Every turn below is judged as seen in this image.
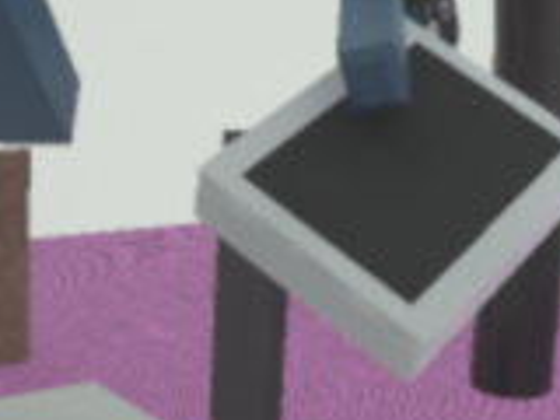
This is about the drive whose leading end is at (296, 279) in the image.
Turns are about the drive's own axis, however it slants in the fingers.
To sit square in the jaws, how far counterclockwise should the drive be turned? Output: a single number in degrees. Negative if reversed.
+31
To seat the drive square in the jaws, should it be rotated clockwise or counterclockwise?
counterclockwise
